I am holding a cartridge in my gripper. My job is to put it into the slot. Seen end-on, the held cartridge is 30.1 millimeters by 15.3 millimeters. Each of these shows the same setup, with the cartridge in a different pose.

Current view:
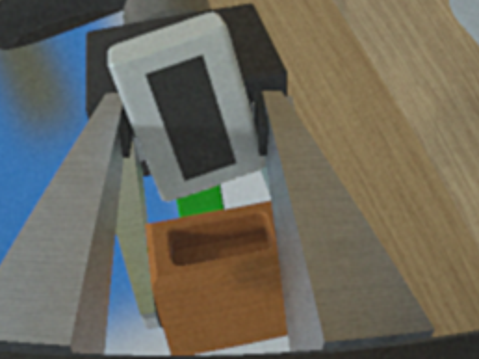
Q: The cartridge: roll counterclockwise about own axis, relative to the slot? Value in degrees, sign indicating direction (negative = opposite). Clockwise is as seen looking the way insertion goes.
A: 2

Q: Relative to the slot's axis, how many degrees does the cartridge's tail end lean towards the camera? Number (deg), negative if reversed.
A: -5

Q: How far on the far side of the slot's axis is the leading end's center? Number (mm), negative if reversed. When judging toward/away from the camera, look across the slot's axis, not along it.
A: 0.0

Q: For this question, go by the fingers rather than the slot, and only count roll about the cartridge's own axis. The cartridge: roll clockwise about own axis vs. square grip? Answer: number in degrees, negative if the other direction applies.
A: -9
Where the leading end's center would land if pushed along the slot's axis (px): (219, 237)

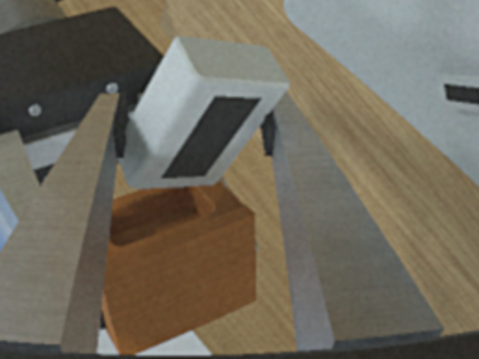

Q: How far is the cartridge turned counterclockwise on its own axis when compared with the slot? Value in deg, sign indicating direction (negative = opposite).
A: -1

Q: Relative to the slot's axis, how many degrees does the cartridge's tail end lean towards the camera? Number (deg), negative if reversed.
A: 18

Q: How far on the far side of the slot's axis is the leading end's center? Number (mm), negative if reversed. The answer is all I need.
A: 6.0

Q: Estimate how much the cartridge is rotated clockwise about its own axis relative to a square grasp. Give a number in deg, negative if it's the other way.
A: -24
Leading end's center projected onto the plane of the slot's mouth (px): (169, 197)

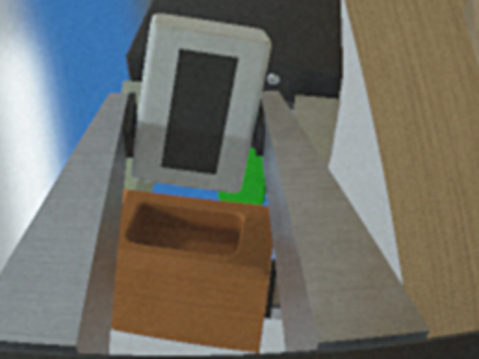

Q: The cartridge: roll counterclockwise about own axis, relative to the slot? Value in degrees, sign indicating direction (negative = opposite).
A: 11

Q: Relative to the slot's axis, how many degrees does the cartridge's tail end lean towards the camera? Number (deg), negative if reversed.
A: -14

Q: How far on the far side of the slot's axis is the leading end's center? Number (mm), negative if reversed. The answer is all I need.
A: 5.9

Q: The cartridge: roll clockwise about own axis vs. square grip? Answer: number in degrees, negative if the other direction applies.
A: -1
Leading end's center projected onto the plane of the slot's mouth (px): (187, 212)

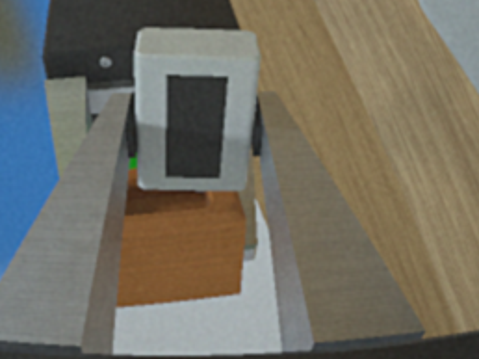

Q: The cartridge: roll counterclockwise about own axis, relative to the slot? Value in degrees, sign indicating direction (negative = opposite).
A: -8

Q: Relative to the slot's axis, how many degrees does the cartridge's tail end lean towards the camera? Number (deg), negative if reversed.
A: 0

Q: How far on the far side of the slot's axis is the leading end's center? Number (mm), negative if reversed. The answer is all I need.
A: -8.9

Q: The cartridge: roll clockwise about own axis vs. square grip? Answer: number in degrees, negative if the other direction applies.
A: 0
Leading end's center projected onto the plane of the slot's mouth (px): (192, 210)

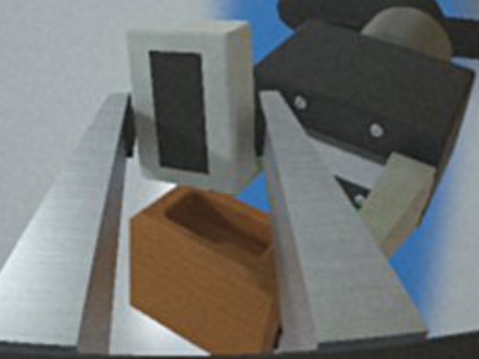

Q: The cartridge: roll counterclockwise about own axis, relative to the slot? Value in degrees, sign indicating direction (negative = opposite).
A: 9

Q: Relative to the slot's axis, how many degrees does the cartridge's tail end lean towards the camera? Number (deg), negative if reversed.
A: -7

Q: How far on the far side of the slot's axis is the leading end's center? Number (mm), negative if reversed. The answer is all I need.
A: 2.5

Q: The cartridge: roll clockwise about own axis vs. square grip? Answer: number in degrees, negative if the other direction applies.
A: 27
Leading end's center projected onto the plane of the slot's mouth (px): (194, 214)

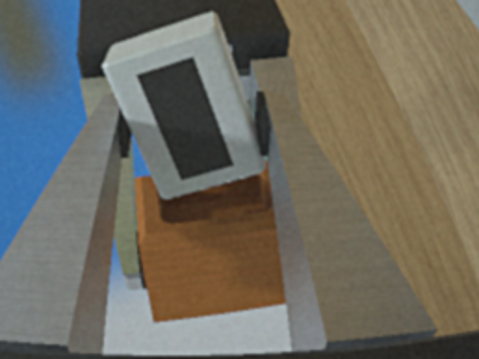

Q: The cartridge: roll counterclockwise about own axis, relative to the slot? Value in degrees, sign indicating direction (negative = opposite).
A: -7

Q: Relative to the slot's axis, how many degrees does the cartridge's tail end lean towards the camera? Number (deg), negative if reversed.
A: -9

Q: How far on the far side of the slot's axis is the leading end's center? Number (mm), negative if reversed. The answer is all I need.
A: 0.0

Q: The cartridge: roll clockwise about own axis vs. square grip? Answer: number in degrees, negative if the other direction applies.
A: 2
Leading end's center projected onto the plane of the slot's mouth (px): (214, 196)

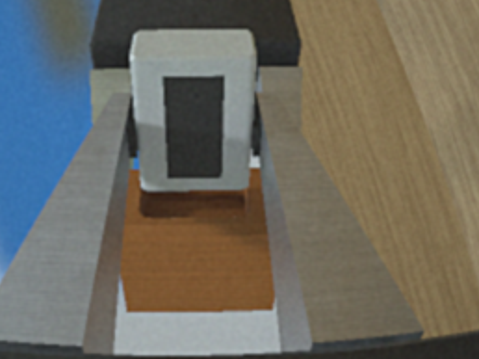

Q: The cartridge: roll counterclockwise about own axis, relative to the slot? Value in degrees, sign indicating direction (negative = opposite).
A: 0

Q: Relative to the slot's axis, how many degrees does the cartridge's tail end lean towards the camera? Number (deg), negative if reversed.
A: 0

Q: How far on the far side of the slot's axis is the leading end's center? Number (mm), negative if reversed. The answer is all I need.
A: 0.0

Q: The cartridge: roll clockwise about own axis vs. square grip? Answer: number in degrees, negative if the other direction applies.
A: 0
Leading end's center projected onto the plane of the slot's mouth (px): (195, 196)

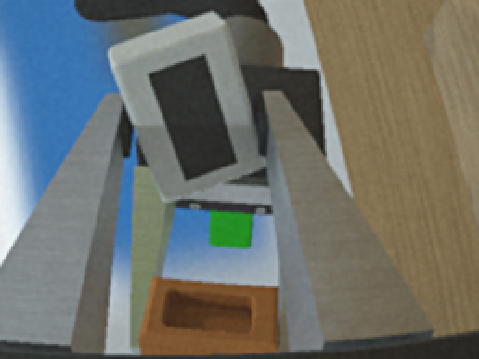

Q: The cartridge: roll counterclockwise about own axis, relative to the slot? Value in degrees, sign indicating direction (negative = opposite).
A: 20

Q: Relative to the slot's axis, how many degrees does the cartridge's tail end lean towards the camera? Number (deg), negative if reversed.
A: -7

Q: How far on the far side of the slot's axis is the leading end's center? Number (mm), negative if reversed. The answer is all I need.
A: 2.5

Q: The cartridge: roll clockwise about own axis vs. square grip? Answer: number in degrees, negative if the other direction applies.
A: -12
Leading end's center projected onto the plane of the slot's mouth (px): (208, 305)
